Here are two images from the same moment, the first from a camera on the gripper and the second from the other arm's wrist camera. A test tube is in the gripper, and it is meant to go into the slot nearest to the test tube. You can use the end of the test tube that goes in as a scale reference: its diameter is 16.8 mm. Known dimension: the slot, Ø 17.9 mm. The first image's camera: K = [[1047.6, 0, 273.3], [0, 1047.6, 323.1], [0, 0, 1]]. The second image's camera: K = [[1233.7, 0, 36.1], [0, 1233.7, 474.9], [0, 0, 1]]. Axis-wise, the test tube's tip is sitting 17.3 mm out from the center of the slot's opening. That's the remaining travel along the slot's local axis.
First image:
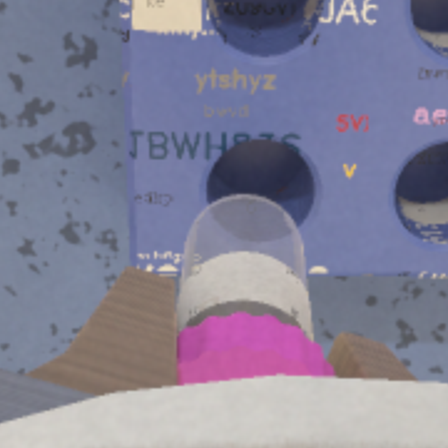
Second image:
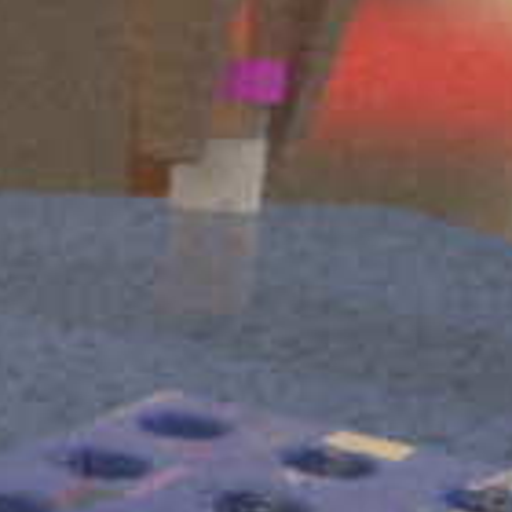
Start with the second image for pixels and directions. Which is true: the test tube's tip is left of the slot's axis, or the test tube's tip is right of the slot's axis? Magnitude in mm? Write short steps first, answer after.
Tip at (201, 338), slot at (181, 423)
Gap along the axis ≈ 17.3 mm
Pushed straight in, it lands at (192, 421)
Its miss has a component of 10.4 px right
Scale that way ≈ 4.99 px/mm
Offset = 10.4 / 4.99 = 2.1 mm
Final answer: 2.1 mm right
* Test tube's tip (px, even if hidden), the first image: (244, 230)
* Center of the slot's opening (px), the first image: (260, 194)
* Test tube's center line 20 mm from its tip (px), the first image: (243, 291)
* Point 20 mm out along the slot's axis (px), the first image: (265, 242)
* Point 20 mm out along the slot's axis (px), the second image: (191, 326)
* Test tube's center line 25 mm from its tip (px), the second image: (213, 210)
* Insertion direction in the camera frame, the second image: [-0.06, 0.94, 0.34]
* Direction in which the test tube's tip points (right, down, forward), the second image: [-0.05, 0.95, 0.31]
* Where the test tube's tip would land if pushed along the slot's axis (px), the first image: (242, 189)
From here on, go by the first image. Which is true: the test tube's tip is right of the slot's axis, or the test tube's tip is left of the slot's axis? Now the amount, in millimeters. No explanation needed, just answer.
2.9 mm left
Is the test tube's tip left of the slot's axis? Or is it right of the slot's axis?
Left
